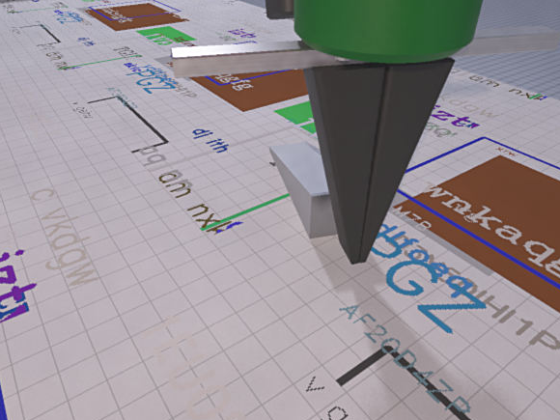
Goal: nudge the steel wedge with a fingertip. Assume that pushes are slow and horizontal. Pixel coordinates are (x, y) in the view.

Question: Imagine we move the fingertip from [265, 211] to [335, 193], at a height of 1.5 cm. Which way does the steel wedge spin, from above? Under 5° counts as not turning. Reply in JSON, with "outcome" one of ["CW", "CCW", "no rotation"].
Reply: {"outcome": "CCW"}
